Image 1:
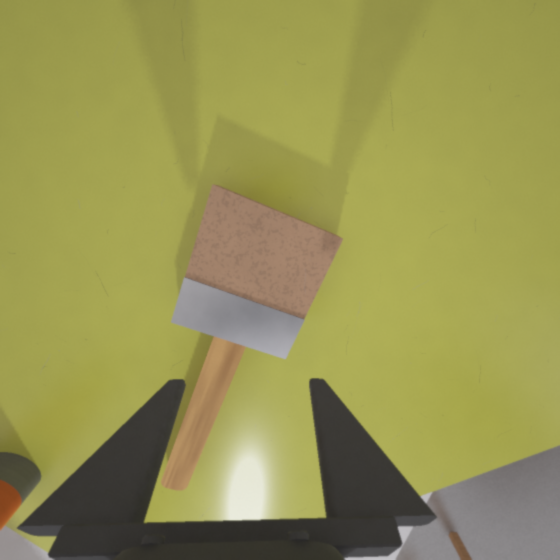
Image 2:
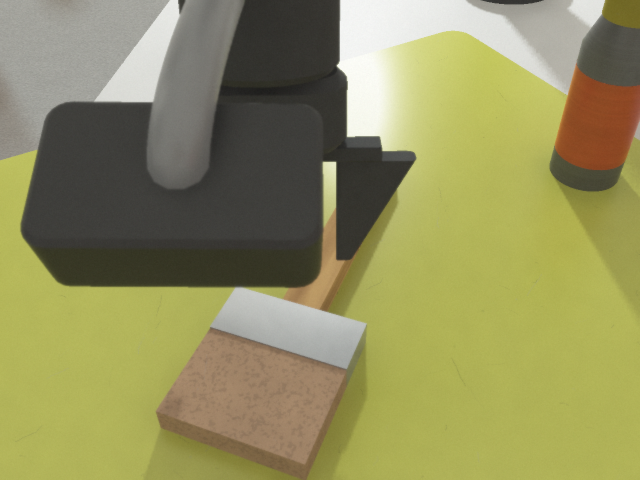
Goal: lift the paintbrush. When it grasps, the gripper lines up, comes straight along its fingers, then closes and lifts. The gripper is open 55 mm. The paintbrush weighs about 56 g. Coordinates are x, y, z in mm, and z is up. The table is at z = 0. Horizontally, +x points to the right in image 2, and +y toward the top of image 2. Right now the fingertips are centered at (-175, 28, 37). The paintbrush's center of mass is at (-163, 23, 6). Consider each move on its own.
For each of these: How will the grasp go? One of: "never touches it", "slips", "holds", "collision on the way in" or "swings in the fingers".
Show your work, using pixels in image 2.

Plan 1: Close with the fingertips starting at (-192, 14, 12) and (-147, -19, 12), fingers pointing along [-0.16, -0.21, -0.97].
Open fingertips: (235, 321) and (337, 382)
Their height above the table: 12 mm
Way in: a finger hits the paintbrush at (234, 312).
Answer: collision on the way in

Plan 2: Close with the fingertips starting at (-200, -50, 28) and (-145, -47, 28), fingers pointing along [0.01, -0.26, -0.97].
Open fingertips: (191, 429) and (345, 421)
Their height above the table: 28 mm
Way in: clear.
Between the pads: nothing. They close 16 mm short of it.
Answer: never touches it

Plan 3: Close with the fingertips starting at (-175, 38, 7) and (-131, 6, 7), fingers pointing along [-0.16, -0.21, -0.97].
Open fingertips: (276, 287) and (373, 341)
Their height above the table: 7 mm
Way in: clear.
The fingers overlap it by 6 mm from their tips.
Width at the pads: 43 mm
Once gripped, the pads press on it about 15° from head-on.
Weight: about 56 g
Center of mass: (300, 313)
The pads can hold that.
Answer: holds
